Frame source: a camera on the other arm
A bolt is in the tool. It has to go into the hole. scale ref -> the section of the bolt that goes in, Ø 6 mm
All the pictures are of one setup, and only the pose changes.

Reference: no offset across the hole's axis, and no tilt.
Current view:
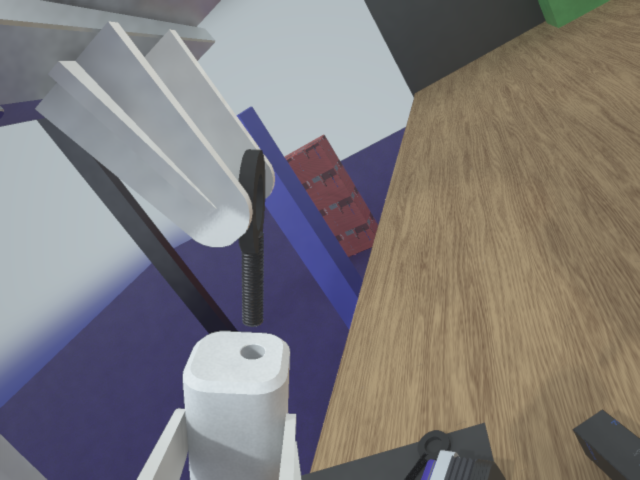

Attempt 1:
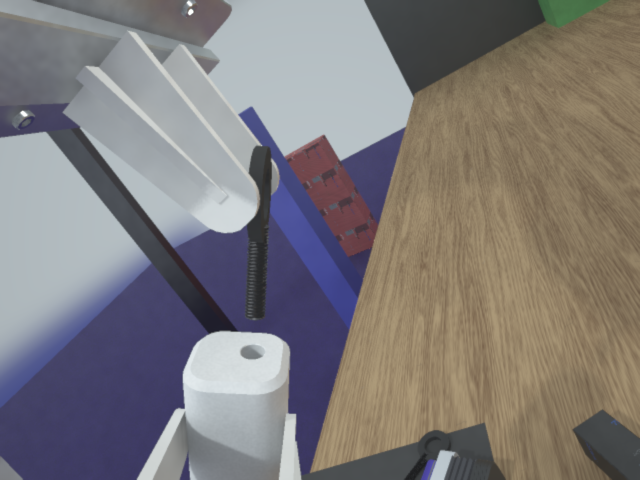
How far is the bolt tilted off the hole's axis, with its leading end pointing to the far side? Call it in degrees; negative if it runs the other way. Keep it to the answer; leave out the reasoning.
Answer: -10
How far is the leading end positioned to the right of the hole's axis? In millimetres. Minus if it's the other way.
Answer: 1
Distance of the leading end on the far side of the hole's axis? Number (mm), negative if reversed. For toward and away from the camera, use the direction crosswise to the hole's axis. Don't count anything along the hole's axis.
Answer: 3
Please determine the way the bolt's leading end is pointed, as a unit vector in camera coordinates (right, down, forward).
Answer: [-0.07, 0.98, 0.20]

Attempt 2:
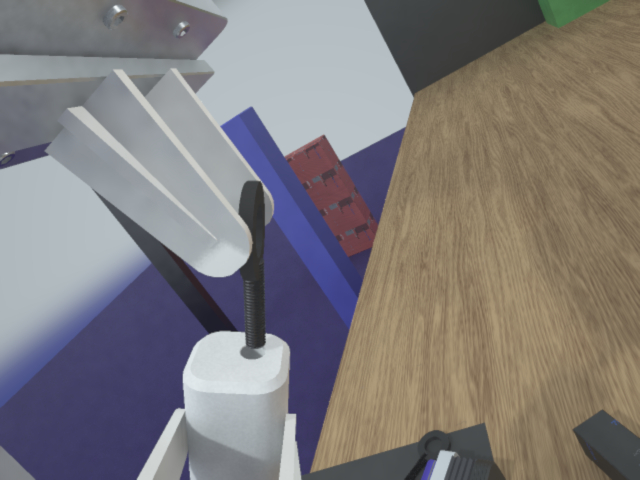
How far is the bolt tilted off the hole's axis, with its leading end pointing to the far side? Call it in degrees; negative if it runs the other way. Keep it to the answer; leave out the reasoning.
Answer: 0
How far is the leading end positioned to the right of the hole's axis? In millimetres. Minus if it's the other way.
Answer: 1
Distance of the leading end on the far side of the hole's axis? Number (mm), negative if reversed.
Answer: 1
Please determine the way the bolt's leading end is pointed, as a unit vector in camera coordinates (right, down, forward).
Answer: [-0.03, 0.93, 0.38]
